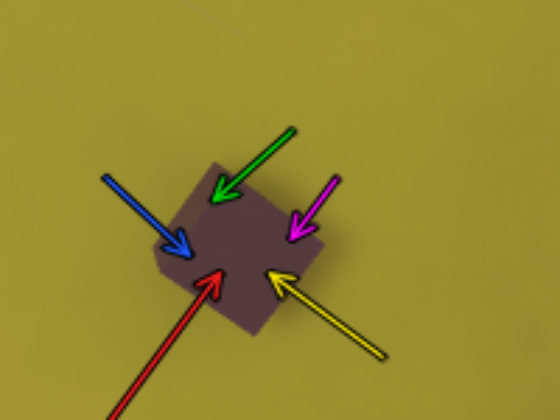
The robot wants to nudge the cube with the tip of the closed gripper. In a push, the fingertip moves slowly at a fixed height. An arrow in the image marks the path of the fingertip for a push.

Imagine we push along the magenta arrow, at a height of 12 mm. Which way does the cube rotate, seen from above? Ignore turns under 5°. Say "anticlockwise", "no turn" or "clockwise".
clockwise
